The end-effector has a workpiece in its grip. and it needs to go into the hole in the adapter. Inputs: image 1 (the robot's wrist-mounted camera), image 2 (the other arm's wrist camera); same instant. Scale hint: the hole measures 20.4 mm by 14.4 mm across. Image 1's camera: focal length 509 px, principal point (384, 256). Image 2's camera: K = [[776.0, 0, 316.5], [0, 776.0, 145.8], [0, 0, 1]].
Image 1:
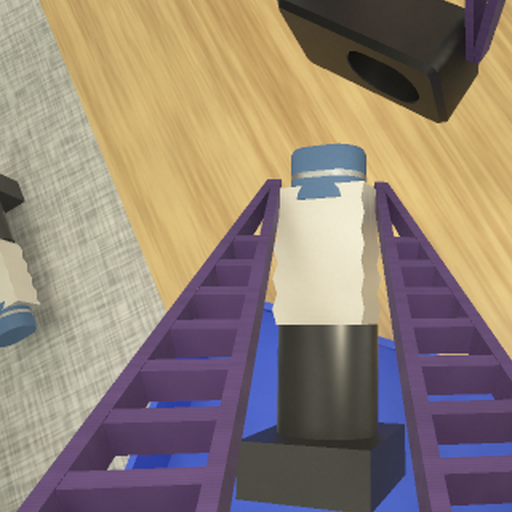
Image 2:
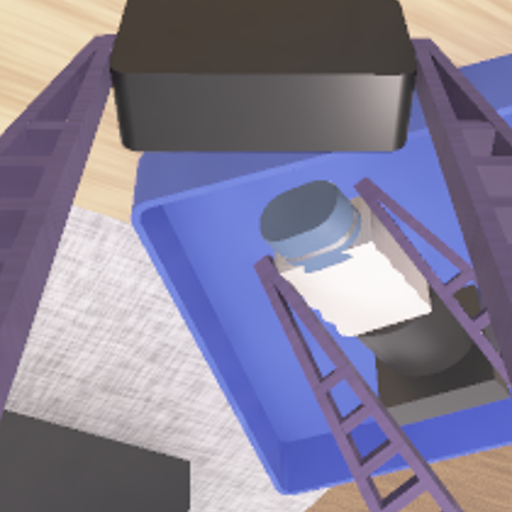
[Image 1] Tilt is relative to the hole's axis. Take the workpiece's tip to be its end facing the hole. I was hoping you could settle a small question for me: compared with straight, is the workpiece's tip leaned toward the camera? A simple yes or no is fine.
No

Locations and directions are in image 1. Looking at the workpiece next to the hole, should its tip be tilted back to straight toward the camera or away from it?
Its tip should be tilted back toward the camera.

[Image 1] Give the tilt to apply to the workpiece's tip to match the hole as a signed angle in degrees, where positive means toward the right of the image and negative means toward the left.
+31°

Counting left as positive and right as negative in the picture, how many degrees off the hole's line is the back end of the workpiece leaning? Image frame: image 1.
-31°

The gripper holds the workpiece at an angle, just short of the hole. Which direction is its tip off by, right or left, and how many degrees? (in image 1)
Left, 31 degrees

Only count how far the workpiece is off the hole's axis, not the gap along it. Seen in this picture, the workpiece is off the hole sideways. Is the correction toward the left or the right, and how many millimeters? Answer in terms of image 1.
Toward the right, 0.7 mm

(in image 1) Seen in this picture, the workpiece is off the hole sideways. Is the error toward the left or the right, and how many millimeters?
Toward the left, 0.7 mm

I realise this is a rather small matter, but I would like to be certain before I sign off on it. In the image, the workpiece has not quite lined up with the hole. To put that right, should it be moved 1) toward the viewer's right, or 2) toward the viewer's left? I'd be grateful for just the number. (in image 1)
1

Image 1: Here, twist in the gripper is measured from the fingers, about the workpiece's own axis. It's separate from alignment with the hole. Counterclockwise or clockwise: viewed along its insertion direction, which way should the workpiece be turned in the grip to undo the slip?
It should be turned clockwise in the grip.

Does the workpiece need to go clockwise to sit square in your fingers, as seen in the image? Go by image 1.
Yes
